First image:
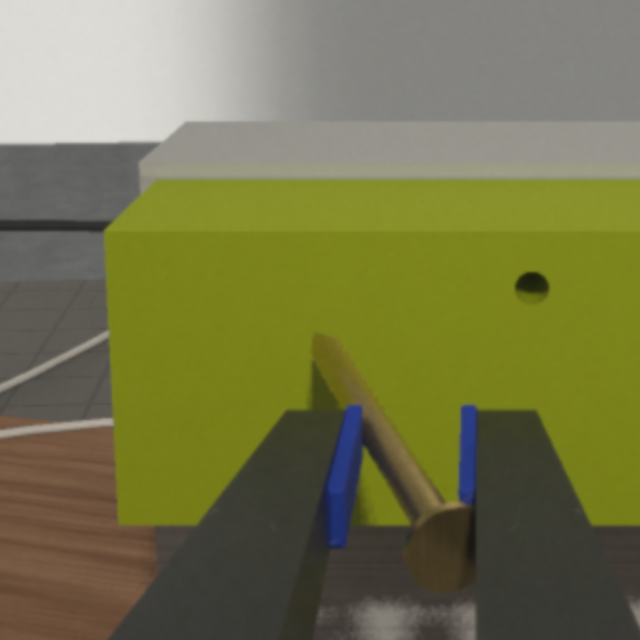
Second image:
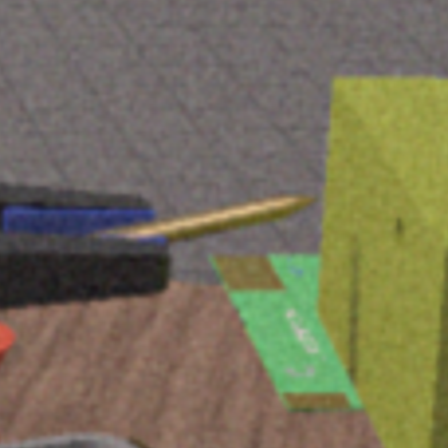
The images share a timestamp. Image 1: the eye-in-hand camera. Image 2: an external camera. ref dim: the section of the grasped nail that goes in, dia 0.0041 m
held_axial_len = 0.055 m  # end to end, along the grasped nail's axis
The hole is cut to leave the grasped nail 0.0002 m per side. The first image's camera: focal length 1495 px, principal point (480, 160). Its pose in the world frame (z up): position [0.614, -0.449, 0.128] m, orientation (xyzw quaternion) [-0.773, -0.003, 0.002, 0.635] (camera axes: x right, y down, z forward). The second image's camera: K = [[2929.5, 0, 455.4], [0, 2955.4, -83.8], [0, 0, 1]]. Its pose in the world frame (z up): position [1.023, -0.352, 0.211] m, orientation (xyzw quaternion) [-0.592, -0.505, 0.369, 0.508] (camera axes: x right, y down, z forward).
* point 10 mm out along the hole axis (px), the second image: (332, 232)
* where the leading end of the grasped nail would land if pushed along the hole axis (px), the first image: (321, 317)
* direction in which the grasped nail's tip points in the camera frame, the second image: [0.84, -0.14, 0.52]
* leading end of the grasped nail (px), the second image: (317, 198)
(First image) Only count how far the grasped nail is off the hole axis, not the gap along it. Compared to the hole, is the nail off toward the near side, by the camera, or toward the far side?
Toward the far side, 7.4 mm.
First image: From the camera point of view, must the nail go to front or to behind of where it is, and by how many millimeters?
To front, 7.4 mm
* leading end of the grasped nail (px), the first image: (315, 333)
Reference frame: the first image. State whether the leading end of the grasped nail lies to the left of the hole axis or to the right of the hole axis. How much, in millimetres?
left, 27.0 mm
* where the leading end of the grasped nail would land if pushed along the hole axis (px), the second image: (360, 198)
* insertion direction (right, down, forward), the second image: [0.97, 0.03, 0.24]
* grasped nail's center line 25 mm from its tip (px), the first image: (367, 416)
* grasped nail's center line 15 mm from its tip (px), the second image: (232, 217)
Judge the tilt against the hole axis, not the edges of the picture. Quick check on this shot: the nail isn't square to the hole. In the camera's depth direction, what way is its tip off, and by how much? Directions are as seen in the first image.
Toward the camera, 2.8°
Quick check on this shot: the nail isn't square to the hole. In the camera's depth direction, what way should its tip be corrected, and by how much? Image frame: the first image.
Away from the camera, 2.8°
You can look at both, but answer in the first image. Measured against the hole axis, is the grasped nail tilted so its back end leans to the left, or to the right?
right
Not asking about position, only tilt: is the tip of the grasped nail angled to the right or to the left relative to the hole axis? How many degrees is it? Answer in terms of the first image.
left, 20.1 degrees
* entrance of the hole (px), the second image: (398, 232)
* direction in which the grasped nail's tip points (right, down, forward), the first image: [-0.33, -0.27, 0.90]
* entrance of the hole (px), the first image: (531, 288)
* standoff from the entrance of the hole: 7.0 mm
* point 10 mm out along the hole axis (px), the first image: (534, 310)
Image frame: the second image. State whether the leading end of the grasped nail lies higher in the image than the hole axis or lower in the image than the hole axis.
higher
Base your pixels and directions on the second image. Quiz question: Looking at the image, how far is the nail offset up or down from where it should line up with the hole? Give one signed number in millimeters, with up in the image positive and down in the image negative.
+5.0 mm
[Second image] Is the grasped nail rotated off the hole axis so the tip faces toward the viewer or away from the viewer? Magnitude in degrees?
away, 17.1 degrees
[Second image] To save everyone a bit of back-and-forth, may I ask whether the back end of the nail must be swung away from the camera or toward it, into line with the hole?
Away
